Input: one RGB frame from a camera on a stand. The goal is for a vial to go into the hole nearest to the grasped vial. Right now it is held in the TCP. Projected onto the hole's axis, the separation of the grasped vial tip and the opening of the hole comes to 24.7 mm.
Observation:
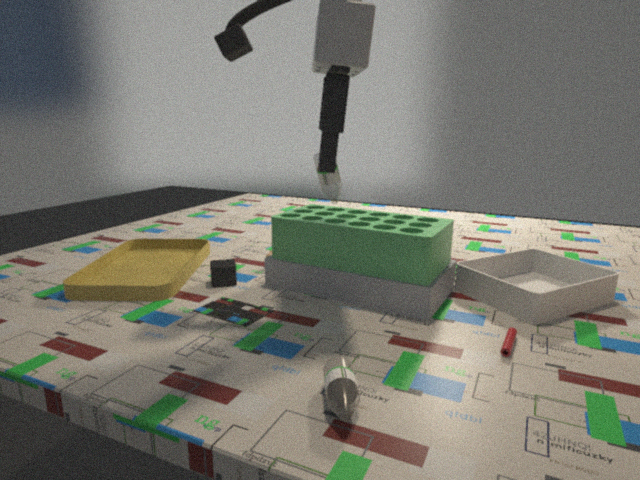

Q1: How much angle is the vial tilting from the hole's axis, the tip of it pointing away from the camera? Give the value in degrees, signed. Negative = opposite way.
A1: +18
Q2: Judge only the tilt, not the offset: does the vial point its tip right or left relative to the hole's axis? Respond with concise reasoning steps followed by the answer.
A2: Tip at [335, 203]
30 mm back along its center line: [330, 182]
If it were straight, that would be at [335, 180]
The difference has a component of 4.9 px left
At about 0.79 px/mm, that's 4.9 / 0.79 = 6.2 mm
Its back end leans asin(6.2 / 30) = 12° that way, so its tip points right
So: right
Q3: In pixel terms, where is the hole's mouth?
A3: [335, 220]
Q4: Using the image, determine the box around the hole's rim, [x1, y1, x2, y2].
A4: [324, 218, 346, 223]
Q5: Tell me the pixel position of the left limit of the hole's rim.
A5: [323, 220]
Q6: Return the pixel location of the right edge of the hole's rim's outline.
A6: [346, 221]
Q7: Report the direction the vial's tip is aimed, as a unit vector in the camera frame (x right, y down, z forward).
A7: [0.21, 0.82, 0.53]
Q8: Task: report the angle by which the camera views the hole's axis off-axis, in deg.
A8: 78°
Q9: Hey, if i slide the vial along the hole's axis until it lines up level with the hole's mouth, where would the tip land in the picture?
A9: [334, 221]
